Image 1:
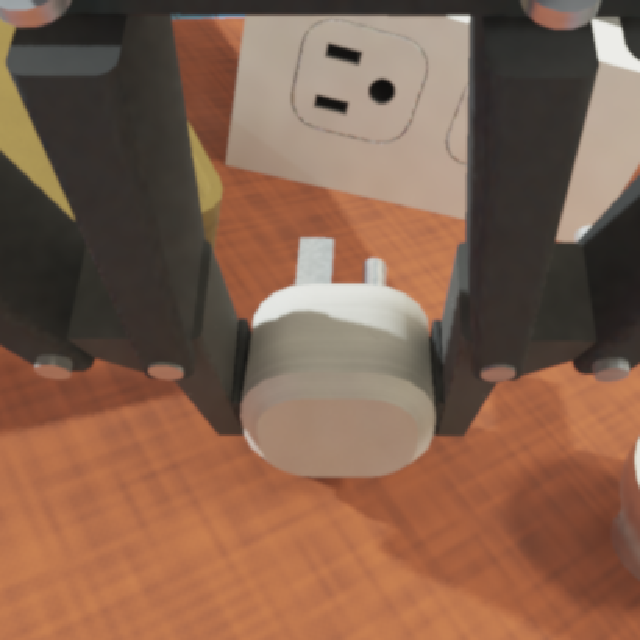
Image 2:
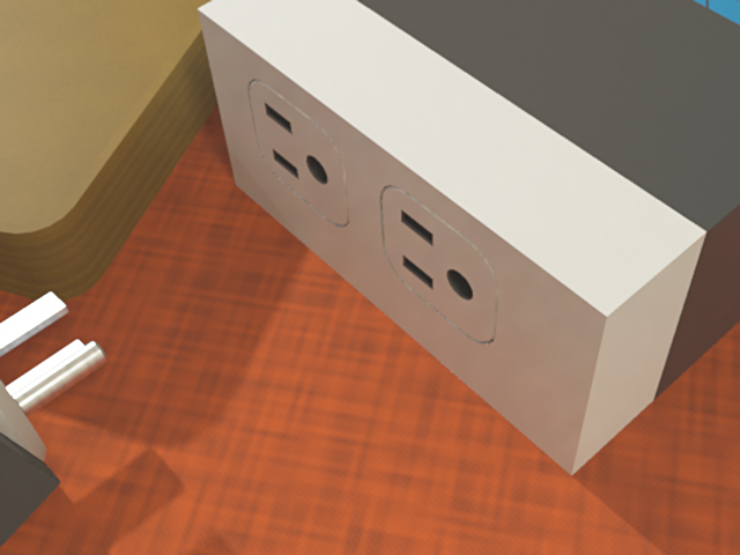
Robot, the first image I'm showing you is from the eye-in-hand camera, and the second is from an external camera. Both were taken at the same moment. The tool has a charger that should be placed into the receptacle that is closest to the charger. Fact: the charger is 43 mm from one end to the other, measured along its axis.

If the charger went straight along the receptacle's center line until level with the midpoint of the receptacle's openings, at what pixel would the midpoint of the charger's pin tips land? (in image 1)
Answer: x=350, y=124
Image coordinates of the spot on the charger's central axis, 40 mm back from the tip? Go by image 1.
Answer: x=338, y=428
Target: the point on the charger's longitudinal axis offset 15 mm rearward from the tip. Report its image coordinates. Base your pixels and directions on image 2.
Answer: x=16, y=383
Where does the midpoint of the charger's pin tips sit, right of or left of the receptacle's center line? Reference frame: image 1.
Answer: left
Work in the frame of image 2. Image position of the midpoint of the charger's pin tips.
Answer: x=86, y=336
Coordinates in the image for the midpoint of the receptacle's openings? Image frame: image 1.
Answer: x=358, y=85
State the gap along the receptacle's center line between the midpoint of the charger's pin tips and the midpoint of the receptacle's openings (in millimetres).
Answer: 53.0 mm
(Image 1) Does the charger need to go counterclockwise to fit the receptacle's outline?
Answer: No
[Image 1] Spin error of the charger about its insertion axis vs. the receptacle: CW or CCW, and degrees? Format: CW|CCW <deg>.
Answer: CCW 15
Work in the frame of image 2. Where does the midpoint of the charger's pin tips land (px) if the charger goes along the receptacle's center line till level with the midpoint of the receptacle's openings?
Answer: x=304, y=191
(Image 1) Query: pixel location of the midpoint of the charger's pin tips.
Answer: x=344, y=265
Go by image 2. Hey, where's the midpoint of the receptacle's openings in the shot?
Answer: x=298, y=154
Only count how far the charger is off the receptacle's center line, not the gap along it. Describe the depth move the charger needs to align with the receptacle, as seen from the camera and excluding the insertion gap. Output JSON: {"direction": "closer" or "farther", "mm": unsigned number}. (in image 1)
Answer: {"direction": "closer", "mm": 10.1}
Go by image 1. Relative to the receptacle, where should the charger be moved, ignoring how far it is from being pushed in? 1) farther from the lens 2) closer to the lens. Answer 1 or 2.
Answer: 2
